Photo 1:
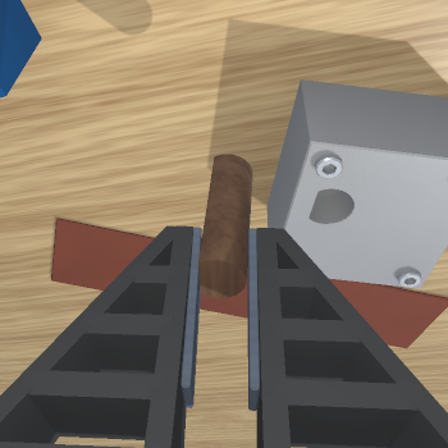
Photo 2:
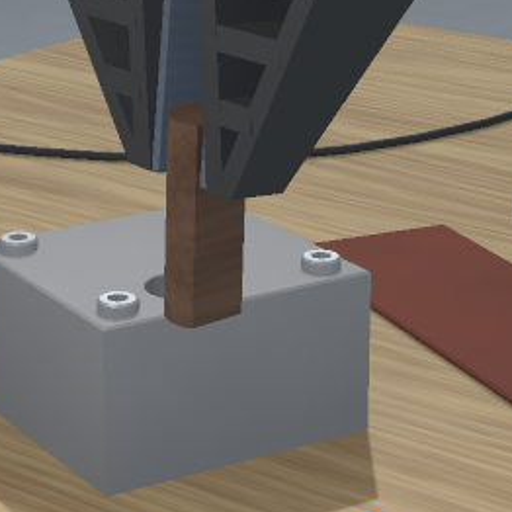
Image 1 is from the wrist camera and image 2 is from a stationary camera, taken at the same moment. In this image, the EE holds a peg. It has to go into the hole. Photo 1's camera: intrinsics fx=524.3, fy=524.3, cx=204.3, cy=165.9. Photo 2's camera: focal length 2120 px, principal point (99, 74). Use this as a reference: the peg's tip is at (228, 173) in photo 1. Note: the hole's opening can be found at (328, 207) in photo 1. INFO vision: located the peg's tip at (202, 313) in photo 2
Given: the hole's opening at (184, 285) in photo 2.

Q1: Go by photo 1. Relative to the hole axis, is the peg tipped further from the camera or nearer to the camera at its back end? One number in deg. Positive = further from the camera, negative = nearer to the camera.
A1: -1

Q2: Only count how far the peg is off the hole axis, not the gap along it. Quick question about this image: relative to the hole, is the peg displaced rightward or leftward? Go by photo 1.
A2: It's displaced leftward.

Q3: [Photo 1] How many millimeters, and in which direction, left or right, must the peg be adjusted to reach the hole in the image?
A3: 22.2 mm, right

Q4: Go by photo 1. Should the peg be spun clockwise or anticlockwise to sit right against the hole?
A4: clockwise

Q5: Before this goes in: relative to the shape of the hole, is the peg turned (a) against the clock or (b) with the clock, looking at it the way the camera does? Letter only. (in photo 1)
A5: a

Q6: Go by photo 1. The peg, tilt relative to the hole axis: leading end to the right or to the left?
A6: right

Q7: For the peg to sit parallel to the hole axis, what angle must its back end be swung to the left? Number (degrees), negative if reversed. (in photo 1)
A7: -3

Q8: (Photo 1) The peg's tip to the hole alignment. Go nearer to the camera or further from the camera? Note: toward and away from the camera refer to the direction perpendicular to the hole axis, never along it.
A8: further
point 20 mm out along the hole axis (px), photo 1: (339, 273)
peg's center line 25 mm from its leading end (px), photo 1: (218, 263)
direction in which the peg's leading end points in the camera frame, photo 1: [0.11, -0.64, 0.76]
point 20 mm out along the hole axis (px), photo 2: (184, 158)
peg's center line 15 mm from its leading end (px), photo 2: (205, 210)
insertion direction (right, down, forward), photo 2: [0.01, 0.97, 0.25]
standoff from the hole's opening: 6.8 mm
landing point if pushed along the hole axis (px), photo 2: (202, 360)
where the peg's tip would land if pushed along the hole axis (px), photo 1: (229, 153)
